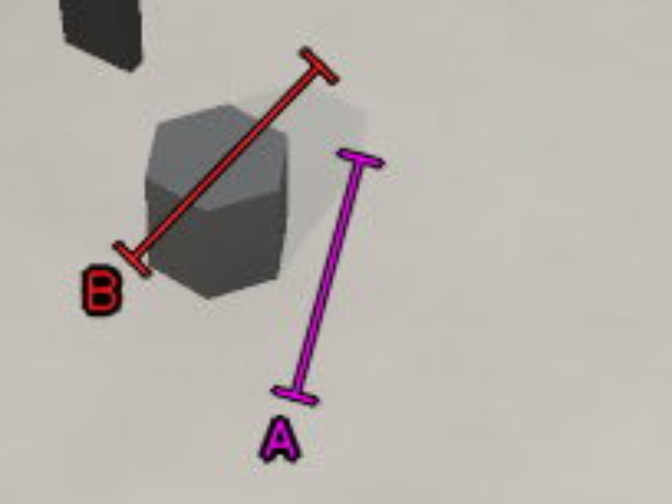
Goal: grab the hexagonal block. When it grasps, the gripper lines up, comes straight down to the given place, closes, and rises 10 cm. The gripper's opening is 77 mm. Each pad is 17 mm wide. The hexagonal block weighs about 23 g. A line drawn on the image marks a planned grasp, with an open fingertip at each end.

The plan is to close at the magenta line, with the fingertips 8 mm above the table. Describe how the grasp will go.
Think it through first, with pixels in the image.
Open fingertips: (294, 395) and (360, 158)
Way in: clear.
Between the pads: nothing. They close 4 mm to the side of it.
Answer: The fingers miss it, and close on air.
